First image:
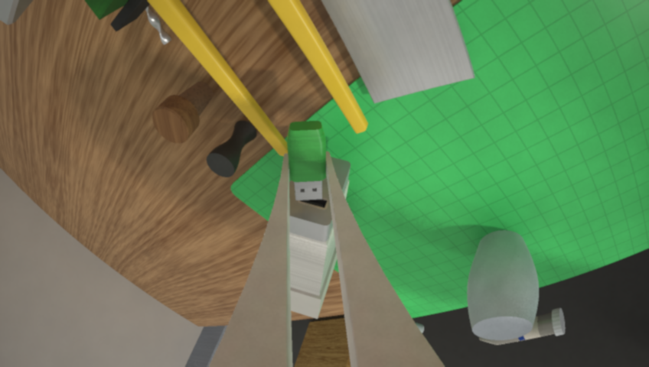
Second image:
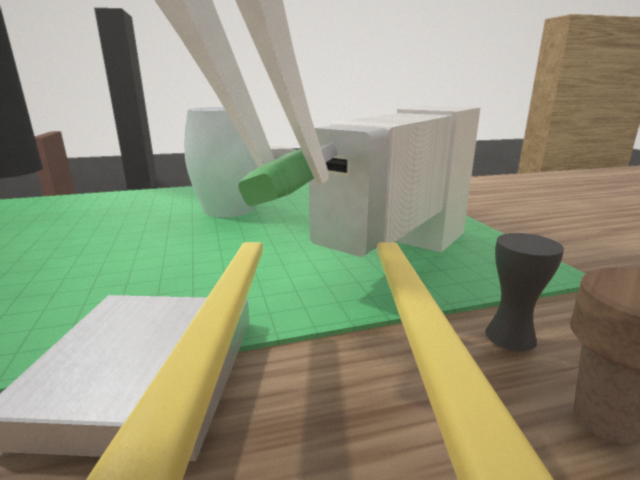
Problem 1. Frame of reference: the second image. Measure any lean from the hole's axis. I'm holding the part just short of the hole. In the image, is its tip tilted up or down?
Up

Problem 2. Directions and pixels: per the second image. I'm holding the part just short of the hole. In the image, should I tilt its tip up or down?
Down

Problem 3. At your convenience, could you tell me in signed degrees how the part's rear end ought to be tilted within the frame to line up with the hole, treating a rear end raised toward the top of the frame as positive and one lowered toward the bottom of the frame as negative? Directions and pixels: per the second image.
+9°

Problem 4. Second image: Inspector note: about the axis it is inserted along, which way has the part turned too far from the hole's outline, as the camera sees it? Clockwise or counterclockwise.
counterclockwise

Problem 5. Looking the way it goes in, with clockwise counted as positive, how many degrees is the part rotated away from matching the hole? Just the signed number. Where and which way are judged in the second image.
-20

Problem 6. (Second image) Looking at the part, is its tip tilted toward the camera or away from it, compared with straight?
away

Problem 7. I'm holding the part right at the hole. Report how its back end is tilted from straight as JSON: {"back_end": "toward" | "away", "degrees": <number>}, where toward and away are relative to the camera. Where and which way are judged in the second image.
{"back_end": "toward", "degrees": 5}

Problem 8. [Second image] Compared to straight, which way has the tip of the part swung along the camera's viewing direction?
Away from the camera

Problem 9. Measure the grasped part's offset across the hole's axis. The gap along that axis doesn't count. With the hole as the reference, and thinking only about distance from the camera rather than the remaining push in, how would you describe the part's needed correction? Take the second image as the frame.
Further from the camera

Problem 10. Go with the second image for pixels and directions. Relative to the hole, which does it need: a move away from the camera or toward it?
away

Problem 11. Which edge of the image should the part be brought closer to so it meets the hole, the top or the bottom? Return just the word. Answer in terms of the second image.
bottom
